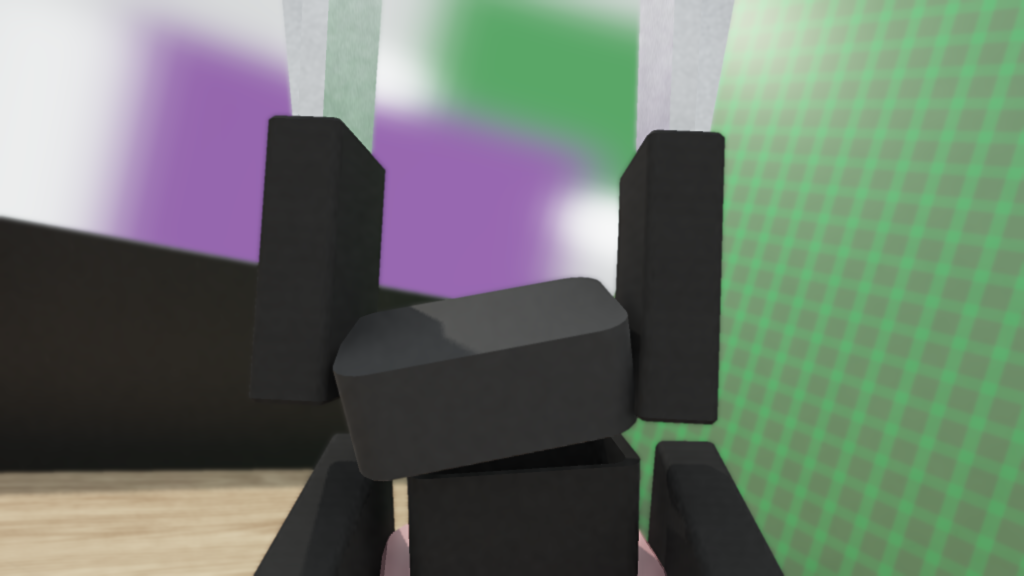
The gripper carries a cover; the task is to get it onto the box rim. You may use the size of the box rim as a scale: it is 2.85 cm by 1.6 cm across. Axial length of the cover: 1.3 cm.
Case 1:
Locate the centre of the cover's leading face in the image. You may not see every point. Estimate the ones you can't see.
[495, 416]

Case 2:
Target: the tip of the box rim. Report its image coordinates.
[519, 445]

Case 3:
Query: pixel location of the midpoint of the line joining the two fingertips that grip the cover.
[487, 401]

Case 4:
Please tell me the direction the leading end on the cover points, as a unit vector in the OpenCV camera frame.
[0.15, 0.94, 0.31]

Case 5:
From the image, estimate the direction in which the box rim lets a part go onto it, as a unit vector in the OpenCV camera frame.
[0.01, 0.99, 0.15]

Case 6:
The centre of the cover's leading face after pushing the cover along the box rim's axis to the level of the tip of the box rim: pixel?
[496, 460]

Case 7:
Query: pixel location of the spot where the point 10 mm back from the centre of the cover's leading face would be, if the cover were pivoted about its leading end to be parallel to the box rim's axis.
[494, 335]

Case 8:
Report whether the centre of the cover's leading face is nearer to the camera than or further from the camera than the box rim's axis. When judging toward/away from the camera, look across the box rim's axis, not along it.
Nearer

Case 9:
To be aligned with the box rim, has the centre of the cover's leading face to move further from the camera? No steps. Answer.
Yes

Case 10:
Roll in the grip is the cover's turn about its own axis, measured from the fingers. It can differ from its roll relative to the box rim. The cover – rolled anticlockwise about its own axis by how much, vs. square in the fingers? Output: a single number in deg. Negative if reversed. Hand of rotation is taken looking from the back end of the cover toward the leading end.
9

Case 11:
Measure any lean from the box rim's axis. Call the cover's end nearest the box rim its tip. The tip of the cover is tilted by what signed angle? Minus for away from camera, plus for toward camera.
-9°

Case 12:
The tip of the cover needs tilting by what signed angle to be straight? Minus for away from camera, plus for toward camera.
+9°

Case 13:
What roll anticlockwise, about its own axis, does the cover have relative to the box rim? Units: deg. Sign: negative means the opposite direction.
-2

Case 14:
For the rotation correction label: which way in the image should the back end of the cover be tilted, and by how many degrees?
Right, 8°

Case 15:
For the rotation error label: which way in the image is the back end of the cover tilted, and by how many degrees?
Left, 8°
